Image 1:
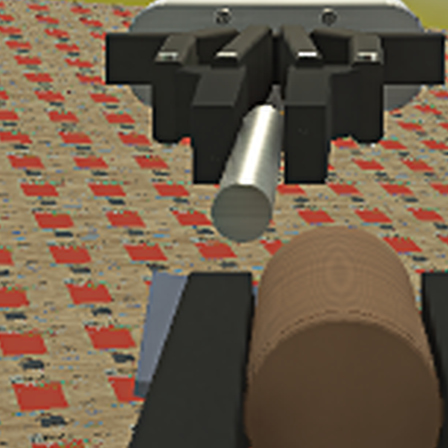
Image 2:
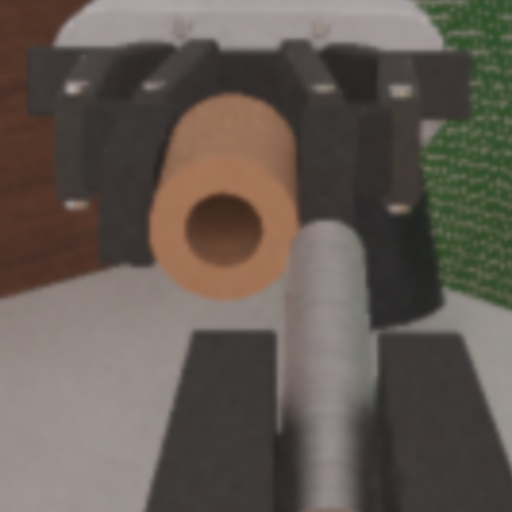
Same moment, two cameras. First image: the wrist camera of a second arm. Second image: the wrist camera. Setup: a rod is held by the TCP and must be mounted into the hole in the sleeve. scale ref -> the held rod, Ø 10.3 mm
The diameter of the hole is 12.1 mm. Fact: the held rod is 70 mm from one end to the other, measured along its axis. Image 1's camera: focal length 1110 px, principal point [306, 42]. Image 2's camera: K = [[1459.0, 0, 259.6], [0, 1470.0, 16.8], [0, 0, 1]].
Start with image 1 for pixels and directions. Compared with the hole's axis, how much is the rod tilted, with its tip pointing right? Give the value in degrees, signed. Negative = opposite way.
-1
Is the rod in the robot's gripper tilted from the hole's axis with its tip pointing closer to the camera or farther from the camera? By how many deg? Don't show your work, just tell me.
0°
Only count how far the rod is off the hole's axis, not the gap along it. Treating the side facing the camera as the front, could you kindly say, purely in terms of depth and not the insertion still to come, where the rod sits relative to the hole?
In front of it
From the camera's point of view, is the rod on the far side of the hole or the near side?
The near side
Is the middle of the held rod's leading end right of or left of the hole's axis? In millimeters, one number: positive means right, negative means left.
-15.3
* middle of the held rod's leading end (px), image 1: [241, 213]
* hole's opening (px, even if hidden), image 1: [335, 301]
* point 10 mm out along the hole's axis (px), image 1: [333, 278]
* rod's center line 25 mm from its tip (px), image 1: [251, 176]
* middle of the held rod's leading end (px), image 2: [325, 256]
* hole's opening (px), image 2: [223, 230]
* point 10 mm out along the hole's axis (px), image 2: [220, 255]
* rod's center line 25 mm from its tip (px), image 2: [326, 336]
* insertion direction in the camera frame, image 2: [0.02, -0.22, 0.98]
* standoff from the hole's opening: 25.2 mm
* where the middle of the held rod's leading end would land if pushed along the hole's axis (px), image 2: [322, 193]
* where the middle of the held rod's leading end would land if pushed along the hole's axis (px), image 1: [231, 261]
